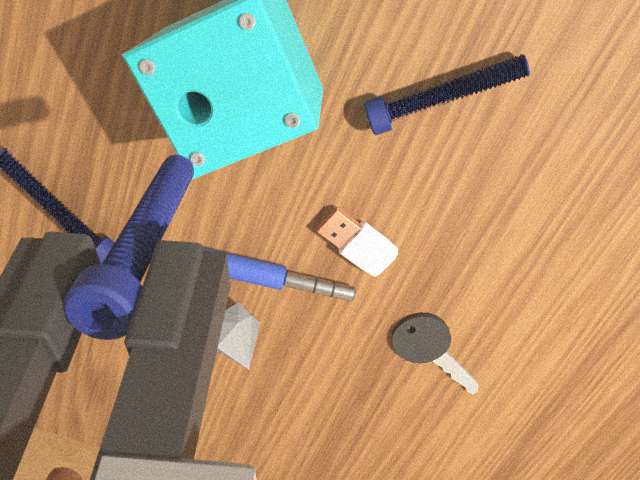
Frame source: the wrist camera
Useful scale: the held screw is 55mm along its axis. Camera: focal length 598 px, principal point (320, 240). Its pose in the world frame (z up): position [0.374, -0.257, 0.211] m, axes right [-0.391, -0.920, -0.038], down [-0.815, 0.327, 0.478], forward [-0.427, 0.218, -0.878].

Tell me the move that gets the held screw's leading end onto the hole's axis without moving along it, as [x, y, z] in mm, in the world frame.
[6.9, -1.0, 0.0]

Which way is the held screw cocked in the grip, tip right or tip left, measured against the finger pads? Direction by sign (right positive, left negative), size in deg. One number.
0

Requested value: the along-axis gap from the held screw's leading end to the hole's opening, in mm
28 mm

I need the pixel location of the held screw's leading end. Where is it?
(178, 168)

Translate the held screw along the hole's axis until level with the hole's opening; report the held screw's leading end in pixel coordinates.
(202, 132)

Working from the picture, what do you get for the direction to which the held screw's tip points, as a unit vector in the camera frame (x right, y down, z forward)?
[0.06, -0.56, 0.83]

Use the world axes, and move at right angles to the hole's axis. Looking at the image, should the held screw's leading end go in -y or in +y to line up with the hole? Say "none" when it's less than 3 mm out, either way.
none

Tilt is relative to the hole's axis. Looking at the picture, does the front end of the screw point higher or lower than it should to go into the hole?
higher

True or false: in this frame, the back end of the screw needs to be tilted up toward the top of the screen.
True

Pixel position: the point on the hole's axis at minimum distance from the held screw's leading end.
(168, 141)

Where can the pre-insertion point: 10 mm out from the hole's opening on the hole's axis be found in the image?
(185, 119)

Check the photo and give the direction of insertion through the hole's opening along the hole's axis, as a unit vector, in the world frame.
[0.00, 0.00, -1.00]

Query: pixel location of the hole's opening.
(194, 108)

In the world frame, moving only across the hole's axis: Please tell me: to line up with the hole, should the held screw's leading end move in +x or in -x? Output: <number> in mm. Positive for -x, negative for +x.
-7

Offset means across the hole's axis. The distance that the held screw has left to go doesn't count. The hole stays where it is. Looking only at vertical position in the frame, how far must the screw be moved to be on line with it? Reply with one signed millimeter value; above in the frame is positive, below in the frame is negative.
+7 mm

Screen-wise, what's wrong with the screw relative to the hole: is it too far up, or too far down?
It's too far down on the screen.
